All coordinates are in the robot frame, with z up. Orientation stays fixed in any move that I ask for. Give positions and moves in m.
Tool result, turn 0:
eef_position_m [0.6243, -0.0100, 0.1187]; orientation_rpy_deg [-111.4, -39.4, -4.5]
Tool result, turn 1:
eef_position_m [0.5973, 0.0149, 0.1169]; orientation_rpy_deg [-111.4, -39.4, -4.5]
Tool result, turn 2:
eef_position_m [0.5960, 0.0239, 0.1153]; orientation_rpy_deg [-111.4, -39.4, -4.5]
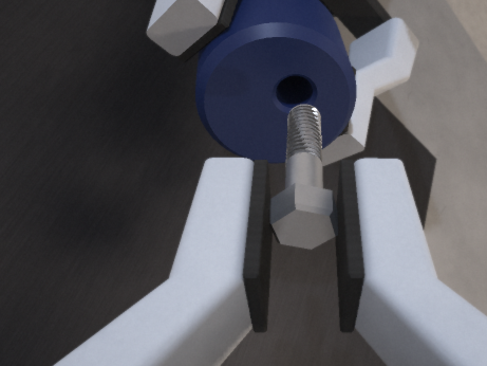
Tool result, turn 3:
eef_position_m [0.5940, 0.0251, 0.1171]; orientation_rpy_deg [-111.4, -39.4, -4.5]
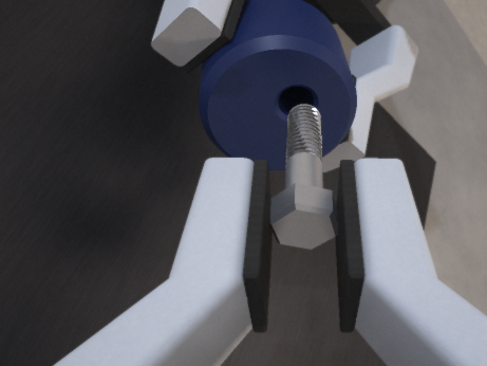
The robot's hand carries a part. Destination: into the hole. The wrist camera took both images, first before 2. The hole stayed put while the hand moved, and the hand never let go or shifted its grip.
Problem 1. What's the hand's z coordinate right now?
0.1171

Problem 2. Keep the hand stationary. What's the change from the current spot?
[0.0000, 0.0000, 0.0000]

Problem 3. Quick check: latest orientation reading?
[-111.4, -39.4, -4.5]

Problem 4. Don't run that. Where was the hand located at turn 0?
[0.6243, -0.0100, 0.1187]
